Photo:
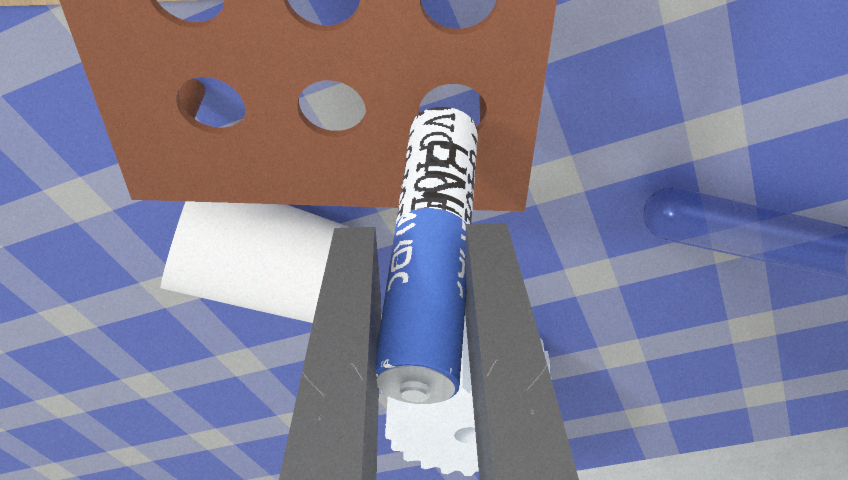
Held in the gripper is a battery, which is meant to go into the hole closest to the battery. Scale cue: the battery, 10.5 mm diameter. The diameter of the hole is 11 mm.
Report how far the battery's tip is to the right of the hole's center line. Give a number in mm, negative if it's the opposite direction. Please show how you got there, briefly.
Tip at [444, 130], hole at [452, 113]
Gap along the axis ≈ 4.7 mm
Pushed straight in, it lands at [444, 112]
Its miss has a component of 8.4 px to the left
Scale that way ≈ 6.24 px/mm
Offset = 8.4 / 6.24 = 1.3 mm
=> -1.3
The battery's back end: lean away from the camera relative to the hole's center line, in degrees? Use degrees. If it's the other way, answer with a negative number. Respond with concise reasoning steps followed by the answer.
If it were straight, the battery would be seen about 37° from end-on
It's seen about 44° from end-on
Its back end leans 44 - 37 = 7° further from the camera, so its tip points nearer to the camera
=> 7
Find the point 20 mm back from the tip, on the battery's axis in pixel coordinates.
[433, 230]
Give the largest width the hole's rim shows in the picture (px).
68
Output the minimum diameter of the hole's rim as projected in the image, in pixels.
56
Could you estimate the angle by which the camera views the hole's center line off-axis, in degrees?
36
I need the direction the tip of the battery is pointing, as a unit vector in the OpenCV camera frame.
[0.10, -0.78, 0.62]
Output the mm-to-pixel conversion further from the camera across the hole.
5.1
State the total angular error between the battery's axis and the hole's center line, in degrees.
7
